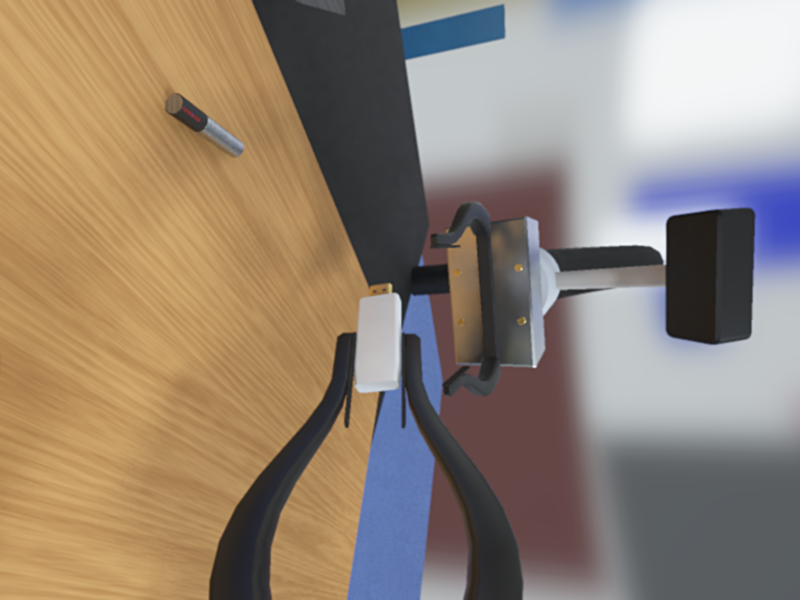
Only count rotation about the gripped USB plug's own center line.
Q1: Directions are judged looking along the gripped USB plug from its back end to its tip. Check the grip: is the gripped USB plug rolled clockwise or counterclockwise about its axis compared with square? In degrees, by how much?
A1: 14.1 deg counterclockwise

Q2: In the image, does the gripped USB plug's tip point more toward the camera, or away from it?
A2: Away

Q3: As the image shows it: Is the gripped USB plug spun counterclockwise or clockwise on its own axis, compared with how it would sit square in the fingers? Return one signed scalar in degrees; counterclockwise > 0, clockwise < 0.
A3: 14.1

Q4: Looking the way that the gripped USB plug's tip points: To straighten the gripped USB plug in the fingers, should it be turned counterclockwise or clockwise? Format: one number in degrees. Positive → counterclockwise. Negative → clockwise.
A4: -14.1
